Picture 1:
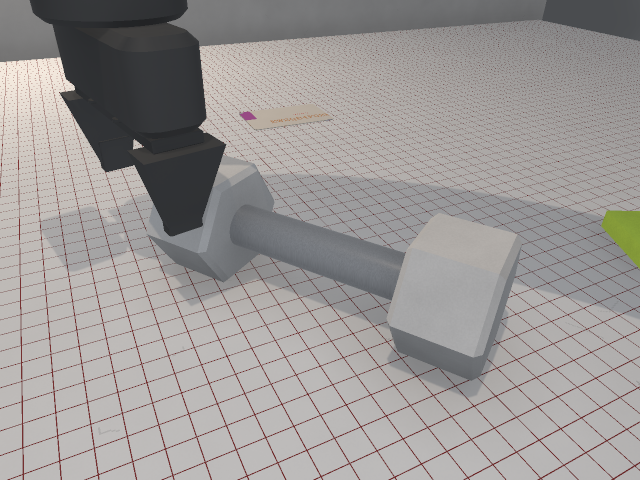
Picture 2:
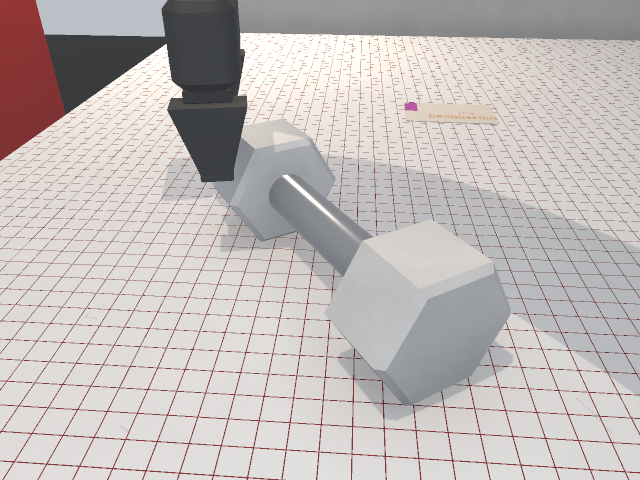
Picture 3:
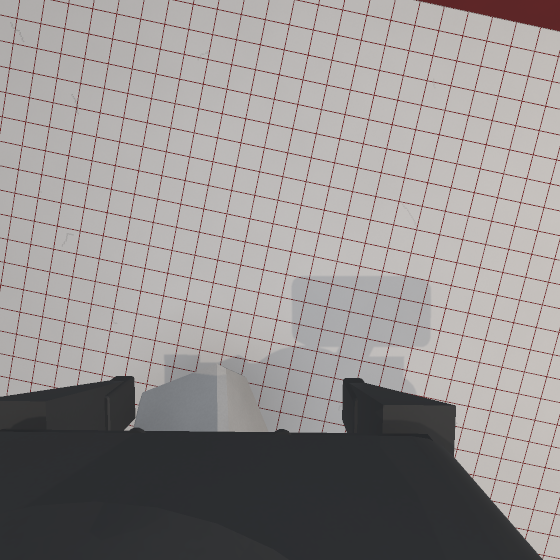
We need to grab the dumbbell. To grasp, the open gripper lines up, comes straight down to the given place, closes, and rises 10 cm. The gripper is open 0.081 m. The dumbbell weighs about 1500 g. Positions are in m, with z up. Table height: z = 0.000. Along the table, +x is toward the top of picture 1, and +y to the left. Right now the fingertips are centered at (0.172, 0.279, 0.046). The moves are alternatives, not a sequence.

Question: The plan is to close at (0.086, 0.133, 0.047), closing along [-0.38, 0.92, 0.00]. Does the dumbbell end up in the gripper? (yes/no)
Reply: no

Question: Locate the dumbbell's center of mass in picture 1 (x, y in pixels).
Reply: (321, 250)

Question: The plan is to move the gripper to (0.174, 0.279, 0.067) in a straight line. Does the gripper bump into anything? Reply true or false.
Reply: false
